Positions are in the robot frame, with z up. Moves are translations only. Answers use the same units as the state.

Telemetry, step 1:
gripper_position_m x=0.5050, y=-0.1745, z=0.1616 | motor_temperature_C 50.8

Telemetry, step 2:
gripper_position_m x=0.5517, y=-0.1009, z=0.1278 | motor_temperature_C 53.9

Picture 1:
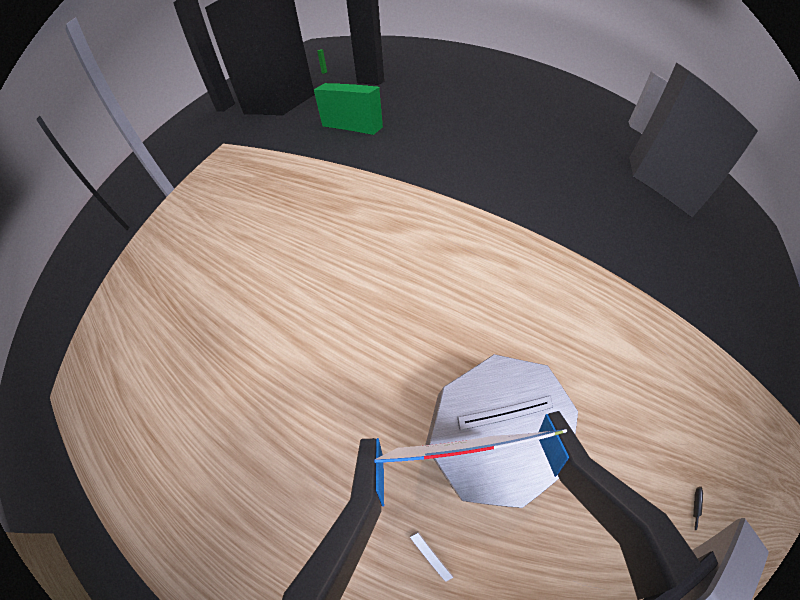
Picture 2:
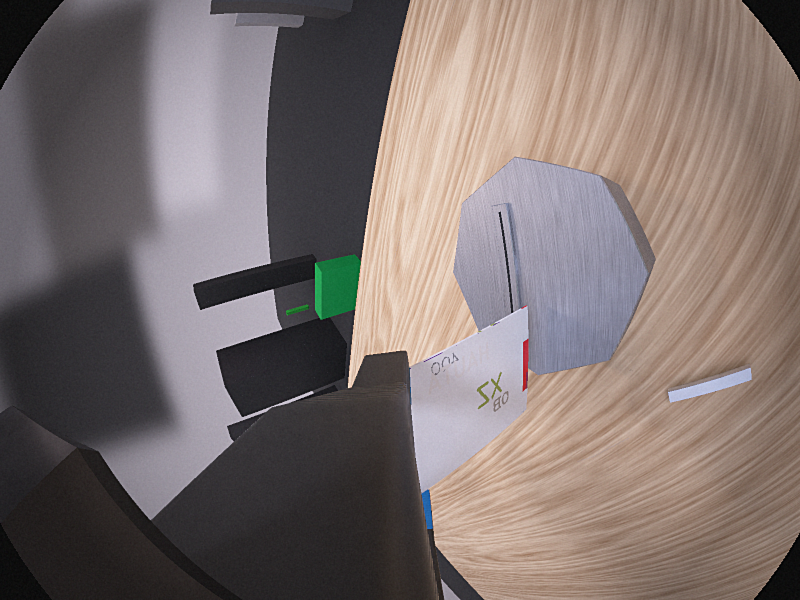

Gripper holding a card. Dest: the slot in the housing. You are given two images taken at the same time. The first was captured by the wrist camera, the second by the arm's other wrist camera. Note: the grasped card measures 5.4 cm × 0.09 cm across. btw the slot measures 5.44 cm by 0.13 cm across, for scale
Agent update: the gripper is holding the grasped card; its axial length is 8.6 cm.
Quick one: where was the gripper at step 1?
x=0.5050, y=-0.1745, z=0.1616

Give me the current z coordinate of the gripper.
0.1278

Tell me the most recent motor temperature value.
53.9 C
